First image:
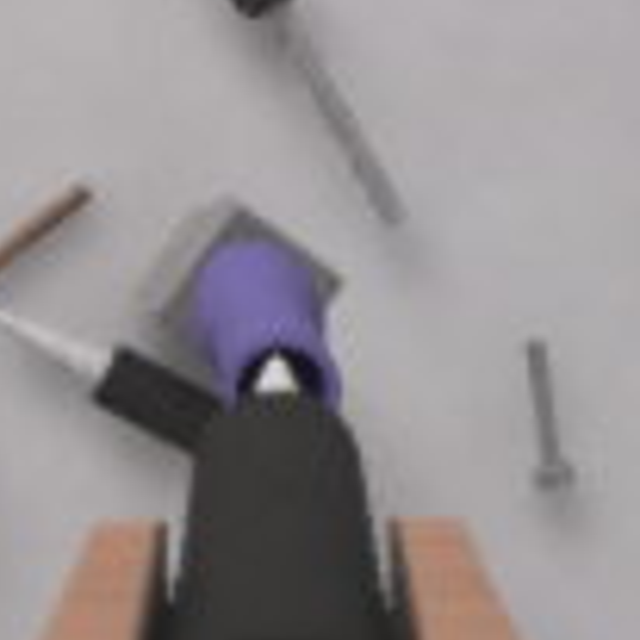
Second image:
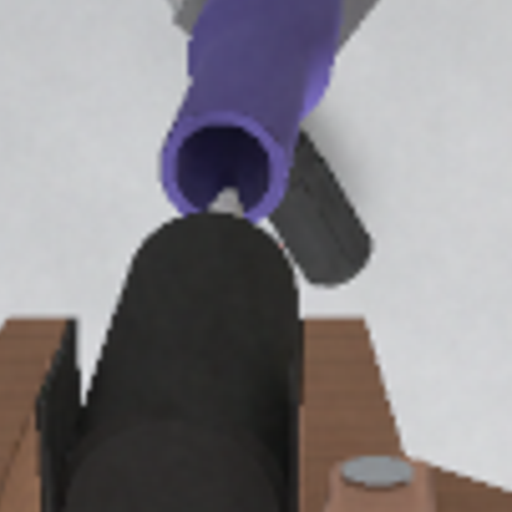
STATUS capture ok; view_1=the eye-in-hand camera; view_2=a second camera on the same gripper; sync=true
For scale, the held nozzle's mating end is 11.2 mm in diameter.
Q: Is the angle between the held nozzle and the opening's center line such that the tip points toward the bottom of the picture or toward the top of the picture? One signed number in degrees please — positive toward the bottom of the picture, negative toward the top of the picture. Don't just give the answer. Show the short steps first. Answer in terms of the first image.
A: Tip at (276, 365)
50 mm back along its center line: (277, 496)
If it were straight, that would be at (306, 457)
The difference has a component of 39.5 px toward the bottom of the picture
At about 9.28 px/mm, that's 39.5 / 9.28 = 4.3 mm
Its tail end leans asin(4.3 / 50) = 5° that way, so its tip points toward the top of the picture
So: -5
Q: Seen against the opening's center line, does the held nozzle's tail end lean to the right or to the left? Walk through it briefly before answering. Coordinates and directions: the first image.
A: Tip at (276, 365)
50 mm back along its center line: (277, 496)
If it were straight, that would be at (306, 457)
The difference has a component of 28.1 px to the left
At about 9.61 px/mm, that's 28.1 / 9.61 = 2.9 mm
Its tail end leans asin(2.9 / 50) = 3° that way, so its tip points to the right
So: left
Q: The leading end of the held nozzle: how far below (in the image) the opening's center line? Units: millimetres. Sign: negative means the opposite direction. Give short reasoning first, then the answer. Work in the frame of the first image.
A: Tip at (276, 365), opening at (282, 390)
Gap along the axis ≈ 0.3 mm
Pushed straight in, it lands at (276, 365)
Its miss has a component of 24.9 px toward the top of the picture
Scale that way ≈ 7.13 px/mm
Offset = 24.9 / 7.13 = 3.5 mm
So: -3.5
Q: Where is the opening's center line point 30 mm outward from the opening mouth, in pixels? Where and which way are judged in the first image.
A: (298, 442)
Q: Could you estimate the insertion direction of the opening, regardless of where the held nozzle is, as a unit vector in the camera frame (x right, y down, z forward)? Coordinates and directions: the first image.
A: [-0.05, -0.37, 0.93]
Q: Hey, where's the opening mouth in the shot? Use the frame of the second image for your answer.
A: (222, 170)
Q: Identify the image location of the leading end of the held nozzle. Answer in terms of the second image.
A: (229, 197)
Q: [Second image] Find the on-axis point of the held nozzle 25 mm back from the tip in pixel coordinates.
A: (219, 251)
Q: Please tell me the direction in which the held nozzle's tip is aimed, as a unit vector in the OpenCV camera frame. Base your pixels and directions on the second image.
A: [0.00, -0.34, 0.94]
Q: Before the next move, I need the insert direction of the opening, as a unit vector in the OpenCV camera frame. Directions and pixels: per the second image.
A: [0.06, -0.42, 0.91]
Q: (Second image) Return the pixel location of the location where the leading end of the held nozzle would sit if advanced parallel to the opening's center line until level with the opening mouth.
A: (229, 196)
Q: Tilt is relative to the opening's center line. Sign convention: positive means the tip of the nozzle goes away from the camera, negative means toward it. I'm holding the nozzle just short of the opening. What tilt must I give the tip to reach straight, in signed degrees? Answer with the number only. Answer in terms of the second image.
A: -6
